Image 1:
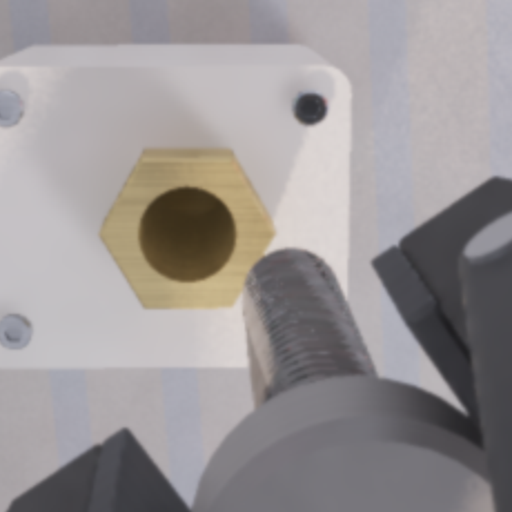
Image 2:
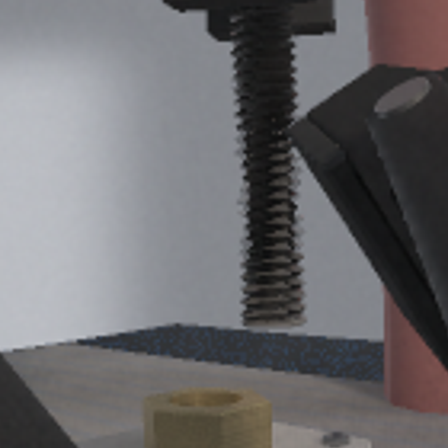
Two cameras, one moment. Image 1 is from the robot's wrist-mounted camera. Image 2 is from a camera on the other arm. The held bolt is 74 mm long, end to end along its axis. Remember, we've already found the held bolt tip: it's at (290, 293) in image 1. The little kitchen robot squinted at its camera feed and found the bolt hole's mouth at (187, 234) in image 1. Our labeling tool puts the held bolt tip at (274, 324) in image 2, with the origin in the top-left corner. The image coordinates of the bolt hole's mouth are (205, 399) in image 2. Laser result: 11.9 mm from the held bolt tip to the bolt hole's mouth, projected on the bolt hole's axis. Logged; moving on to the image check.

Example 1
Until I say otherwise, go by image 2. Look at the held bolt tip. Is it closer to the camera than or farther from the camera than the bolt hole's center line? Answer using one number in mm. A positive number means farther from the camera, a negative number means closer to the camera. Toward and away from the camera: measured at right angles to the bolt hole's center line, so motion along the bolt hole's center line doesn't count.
5.4

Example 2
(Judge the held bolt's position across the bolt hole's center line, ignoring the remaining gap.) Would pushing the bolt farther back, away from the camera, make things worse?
Yes

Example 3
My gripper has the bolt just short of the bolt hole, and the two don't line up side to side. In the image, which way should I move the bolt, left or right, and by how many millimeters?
Left, 12.2 mm
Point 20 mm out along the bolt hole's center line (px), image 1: (185, 271)
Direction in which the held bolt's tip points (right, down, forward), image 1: [-0.02, -0.22, 0.97]
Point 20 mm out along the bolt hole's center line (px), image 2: (202, 283)
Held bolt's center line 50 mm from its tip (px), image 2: (263, 39)
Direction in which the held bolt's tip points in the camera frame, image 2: [0.04, 1.00, -0.03]
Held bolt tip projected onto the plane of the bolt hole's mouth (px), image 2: (275, 390)
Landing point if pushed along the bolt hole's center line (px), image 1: (283, 269)

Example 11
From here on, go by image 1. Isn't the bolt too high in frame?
No

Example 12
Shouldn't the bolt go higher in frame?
Yes
